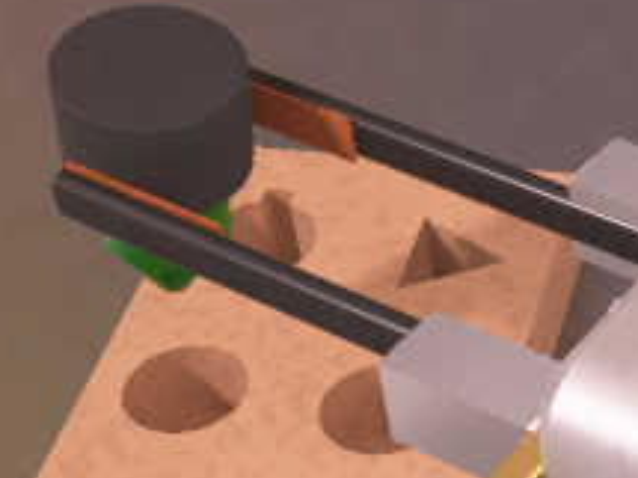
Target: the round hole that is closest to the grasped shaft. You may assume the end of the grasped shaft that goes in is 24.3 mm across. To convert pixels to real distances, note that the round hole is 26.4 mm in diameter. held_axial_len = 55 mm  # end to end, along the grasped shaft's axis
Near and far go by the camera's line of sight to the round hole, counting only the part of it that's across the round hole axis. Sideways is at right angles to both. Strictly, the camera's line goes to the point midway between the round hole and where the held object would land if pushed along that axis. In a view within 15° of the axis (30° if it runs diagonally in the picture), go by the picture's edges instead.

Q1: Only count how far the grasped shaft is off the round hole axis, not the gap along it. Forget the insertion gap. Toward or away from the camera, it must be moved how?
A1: Toward the camera
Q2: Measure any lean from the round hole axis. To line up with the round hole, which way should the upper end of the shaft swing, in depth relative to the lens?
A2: Away from the lens
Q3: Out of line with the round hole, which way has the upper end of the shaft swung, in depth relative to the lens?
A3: Toward the lens
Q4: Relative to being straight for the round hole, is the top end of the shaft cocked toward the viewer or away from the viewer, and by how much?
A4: Toward the viewer, 7°
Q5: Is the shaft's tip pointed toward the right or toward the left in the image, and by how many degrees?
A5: Toward the left, 6°
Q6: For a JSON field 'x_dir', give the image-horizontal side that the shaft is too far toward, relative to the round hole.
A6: right
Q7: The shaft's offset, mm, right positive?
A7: 3.8 mm
